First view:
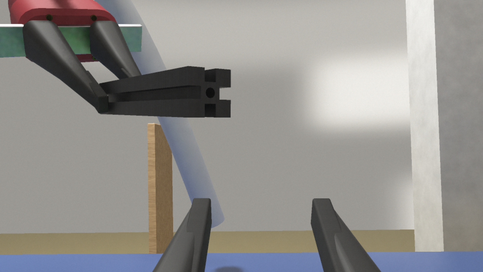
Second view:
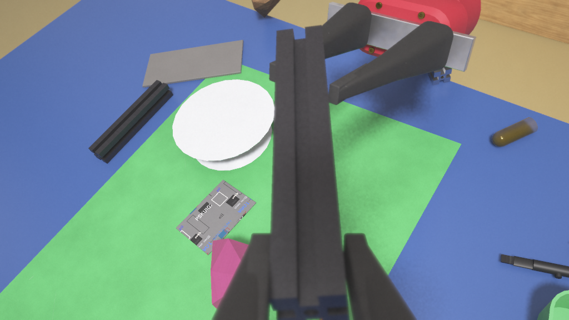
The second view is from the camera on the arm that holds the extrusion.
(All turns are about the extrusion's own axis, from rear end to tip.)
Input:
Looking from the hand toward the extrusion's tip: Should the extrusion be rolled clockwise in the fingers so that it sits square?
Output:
yes
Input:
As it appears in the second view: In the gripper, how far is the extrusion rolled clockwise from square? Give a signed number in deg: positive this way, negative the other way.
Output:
-8
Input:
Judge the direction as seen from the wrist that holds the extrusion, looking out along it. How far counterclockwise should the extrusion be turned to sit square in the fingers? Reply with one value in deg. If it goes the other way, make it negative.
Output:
-8
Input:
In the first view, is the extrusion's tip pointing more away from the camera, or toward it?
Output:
toward
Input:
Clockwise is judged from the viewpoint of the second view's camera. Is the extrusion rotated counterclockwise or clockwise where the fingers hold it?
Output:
counterclockwise
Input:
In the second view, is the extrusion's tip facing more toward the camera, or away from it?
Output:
away
